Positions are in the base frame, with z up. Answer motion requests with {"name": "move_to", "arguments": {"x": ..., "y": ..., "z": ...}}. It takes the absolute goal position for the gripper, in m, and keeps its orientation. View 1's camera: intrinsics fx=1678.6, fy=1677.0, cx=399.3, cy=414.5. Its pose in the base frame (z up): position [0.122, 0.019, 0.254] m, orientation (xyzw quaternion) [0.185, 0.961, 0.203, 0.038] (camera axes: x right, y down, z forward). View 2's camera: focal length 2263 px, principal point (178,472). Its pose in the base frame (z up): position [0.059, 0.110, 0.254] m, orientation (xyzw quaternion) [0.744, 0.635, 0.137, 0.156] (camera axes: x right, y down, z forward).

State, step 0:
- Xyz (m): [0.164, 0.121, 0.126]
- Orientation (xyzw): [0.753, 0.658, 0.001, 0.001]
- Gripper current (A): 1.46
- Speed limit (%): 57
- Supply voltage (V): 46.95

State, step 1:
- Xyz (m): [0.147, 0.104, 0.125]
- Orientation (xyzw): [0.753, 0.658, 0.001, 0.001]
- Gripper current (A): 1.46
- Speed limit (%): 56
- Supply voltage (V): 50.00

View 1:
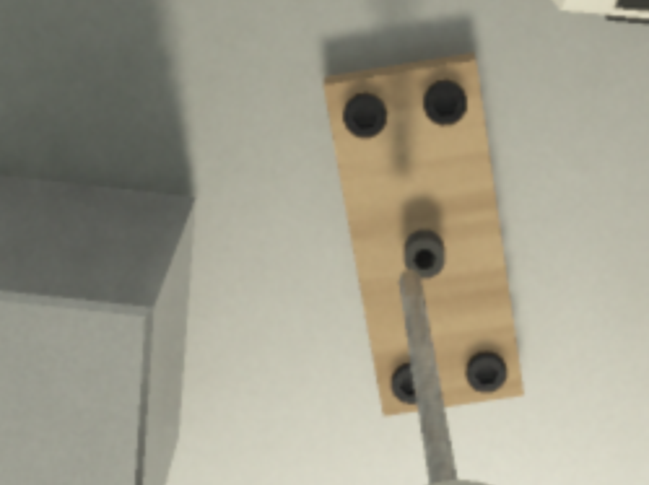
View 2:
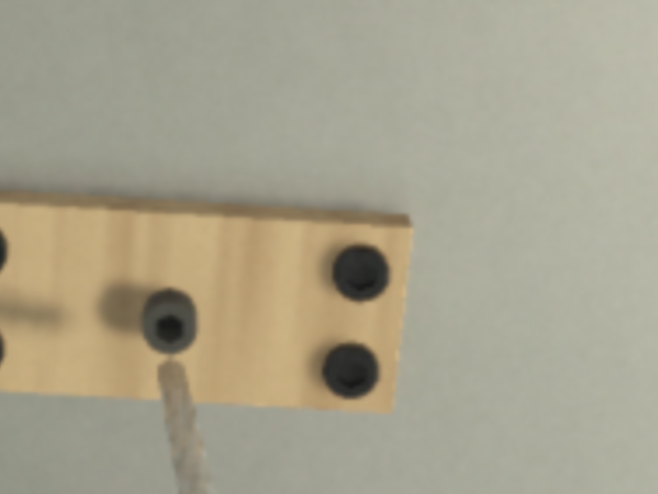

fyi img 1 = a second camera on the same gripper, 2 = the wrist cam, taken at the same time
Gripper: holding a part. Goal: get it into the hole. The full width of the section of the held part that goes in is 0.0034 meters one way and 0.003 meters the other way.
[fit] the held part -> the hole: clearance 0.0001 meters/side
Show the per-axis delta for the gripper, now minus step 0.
[-0.017, -0.017, -0.001]
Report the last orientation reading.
[0.753, 0.658, 0.001, 0.001]
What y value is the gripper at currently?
0.104 m
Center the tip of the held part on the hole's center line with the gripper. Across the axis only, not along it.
{"name": "move_to", "arguments": {"x": 0.145, "y": 0.104, "z": 0.125}}
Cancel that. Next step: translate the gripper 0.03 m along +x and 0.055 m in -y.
{"name": "move_to", "arguments": {"x": 0.177, "y": 0.049, "z": 0.125}}
